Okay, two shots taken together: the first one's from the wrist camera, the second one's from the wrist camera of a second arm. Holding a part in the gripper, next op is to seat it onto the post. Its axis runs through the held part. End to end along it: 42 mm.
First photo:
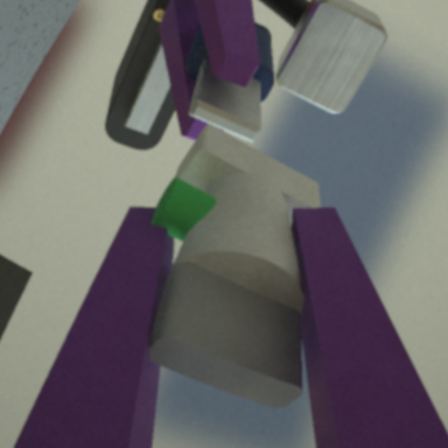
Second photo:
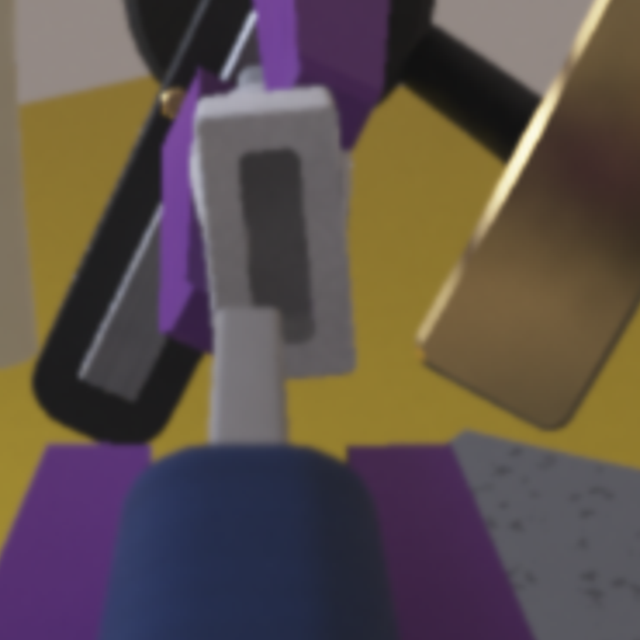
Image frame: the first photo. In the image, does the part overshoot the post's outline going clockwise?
Yes.
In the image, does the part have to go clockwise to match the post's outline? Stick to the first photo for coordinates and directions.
No.
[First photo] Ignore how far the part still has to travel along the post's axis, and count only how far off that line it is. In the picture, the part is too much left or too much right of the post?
Too much right
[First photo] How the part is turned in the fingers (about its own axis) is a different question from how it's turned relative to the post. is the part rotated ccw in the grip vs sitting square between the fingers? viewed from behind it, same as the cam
no
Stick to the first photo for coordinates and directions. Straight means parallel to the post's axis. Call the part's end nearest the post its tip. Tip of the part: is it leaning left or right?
Right.
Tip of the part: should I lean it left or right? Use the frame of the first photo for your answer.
Left.
